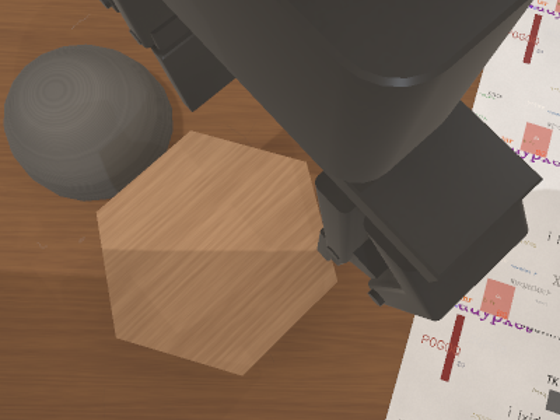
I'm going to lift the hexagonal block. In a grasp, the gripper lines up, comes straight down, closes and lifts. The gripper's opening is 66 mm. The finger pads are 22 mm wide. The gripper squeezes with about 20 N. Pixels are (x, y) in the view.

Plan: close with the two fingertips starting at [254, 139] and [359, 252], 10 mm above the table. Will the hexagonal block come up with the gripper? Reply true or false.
false
